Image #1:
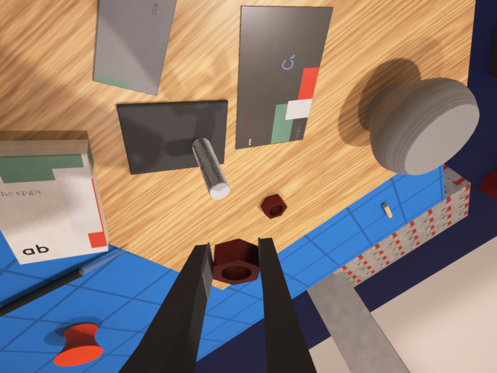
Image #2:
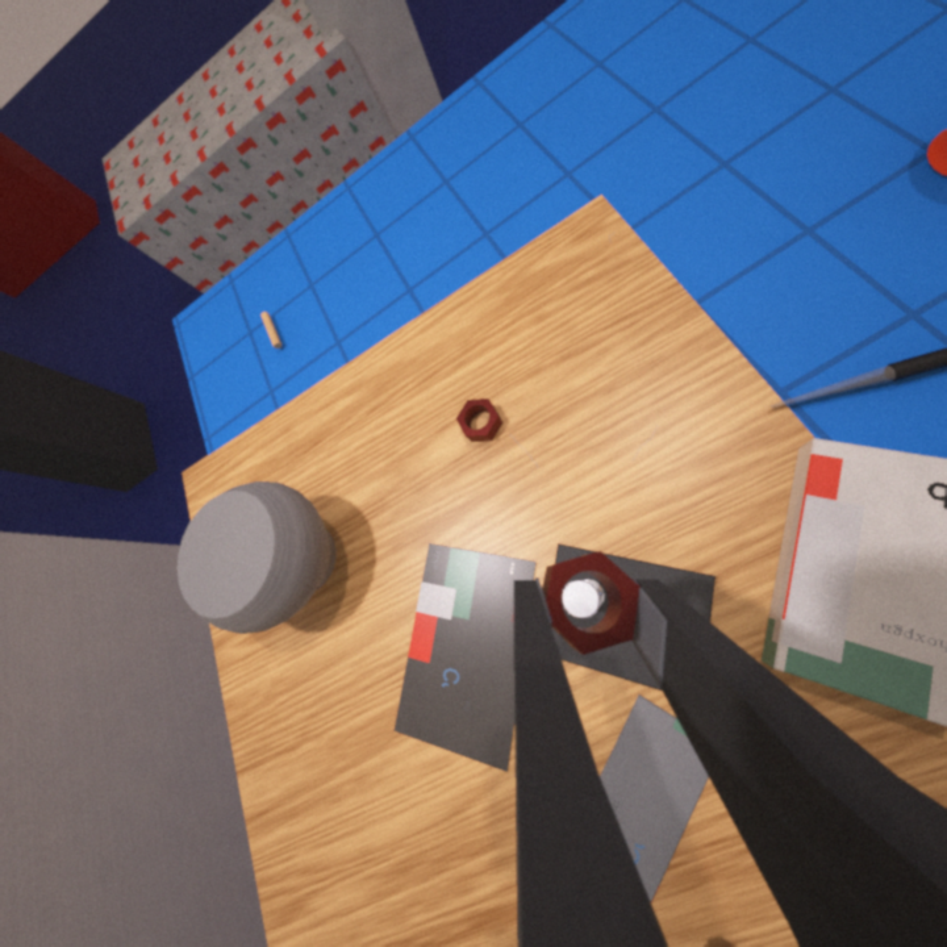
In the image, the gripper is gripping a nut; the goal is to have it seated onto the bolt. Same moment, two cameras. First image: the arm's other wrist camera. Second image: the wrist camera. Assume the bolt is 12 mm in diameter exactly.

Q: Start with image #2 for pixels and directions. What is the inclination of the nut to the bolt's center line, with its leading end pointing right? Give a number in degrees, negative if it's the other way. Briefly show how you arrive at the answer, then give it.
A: Leading end at [581, 599]
10 mm back along its center line: [591, 601]
If it were straight, that would be at [577, 601]
The difference has a component of 14.1 px right
At about 4.75 px/mm, that's 14.1 / 4.75 = 3.0 mm
Its back end leans asin(3.0 / 10) = 17° that way, so its leading end points left
Answer: -17

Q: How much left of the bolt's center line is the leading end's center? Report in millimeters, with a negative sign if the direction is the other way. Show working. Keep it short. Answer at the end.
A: Leading end at [581, 599], bolt at [580, 599]
Gap along the axis ≈ 37.1 mm
Pushed straight on, it lands at [590, 594]
Its miss has a component of 10.8 px right
Scale that way ≈ 3.22 px/mm
Offset = 10.8 / 3.22 = 3.4 mm
Answer: -3.4

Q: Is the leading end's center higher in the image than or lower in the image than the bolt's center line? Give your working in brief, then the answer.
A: Leading end at [581, 599], bolt at [580, 599]
Gap along the axis ≈ 37.1 mm
Pushed straight on, it lands at [590, 594]
Its miss has a component of 4.9 px up in the image
Scale that way ≈ 3.27 px/mm
Offset = 4.9 / 3.27 = 1.5 mm
Answer: higher
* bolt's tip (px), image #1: [220, 192]
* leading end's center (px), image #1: [235, 251]
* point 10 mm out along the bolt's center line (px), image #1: [225, 204]
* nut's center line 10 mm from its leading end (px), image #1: [236, 273]
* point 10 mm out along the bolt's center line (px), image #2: [577, 600]
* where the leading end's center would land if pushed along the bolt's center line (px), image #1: [214, 195]
